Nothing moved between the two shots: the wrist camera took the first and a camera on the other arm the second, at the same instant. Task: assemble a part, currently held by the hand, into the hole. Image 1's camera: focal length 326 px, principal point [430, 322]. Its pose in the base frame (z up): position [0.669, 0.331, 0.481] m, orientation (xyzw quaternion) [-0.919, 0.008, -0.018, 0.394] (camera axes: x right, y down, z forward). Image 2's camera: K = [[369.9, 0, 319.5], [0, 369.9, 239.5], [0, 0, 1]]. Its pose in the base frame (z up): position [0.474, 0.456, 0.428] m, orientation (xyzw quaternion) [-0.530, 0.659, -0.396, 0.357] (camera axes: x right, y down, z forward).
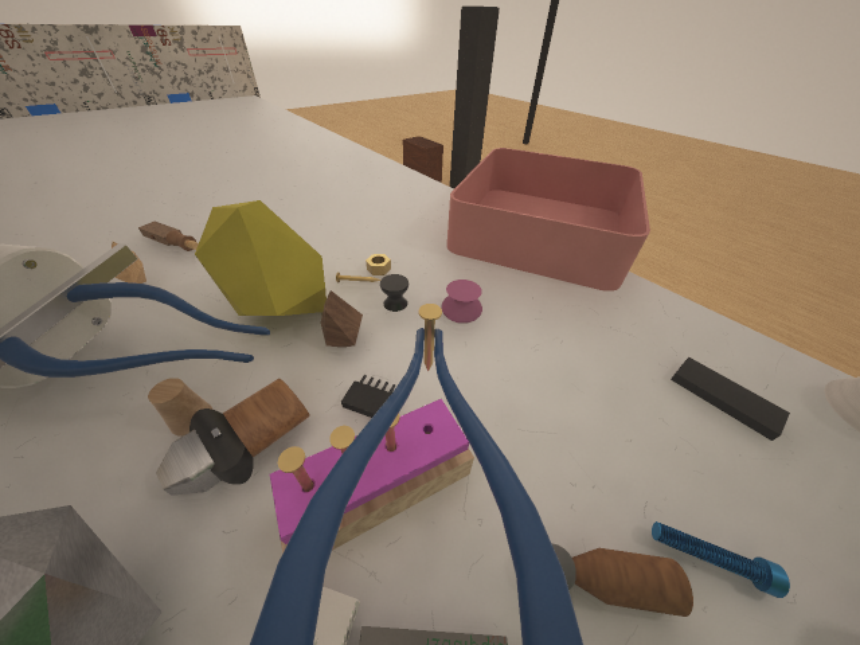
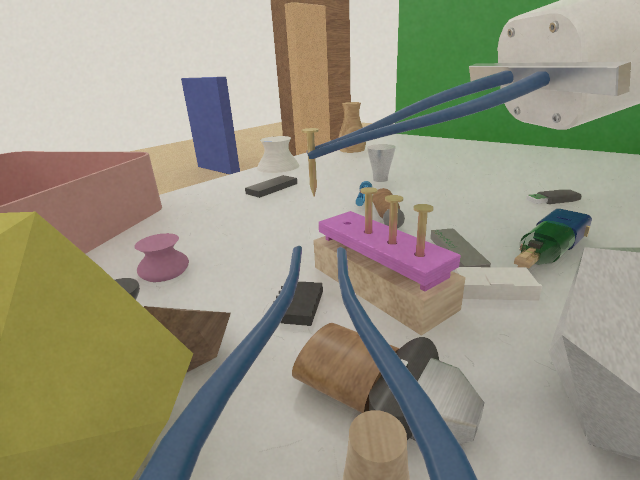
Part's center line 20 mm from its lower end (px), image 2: [312, 162]
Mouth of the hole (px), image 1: [428, 428]
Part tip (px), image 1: [428, 370]
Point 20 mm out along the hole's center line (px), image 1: [429, 405]
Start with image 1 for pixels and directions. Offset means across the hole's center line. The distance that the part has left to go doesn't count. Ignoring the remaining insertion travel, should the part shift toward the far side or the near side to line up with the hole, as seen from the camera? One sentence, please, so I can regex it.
It should shift toward the near side.
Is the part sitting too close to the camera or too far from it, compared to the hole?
Too far
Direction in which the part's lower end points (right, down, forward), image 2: [0.05, 0.90, 0.43]
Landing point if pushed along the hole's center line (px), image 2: [315, 226]
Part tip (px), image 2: [314, 196]
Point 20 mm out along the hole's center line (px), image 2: [346, 190]
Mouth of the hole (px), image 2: [347, 222]
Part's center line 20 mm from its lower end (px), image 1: [429, 341]
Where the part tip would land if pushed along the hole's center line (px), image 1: [427, 393]
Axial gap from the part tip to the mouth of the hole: 18 mm
